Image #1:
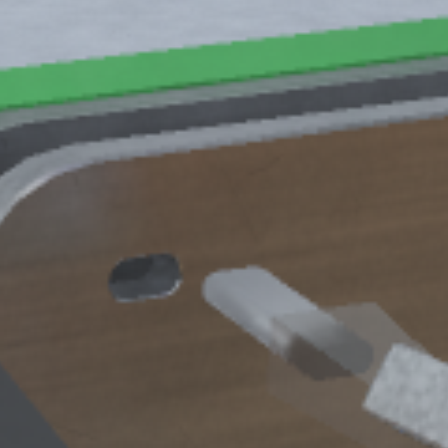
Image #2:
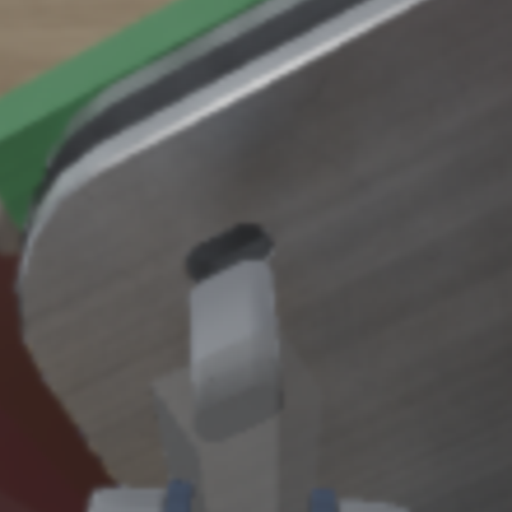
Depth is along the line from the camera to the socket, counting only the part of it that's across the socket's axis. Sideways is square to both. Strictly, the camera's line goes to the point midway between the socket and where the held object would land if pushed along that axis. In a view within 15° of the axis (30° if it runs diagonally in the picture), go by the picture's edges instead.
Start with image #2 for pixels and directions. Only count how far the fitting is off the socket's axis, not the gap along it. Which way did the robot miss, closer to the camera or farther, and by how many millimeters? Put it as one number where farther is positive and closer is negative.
-3.1 mm

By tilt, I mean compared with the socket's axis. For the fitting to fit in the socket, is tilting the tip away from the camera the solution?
Yes

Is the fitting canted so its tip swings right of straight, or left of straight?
Left
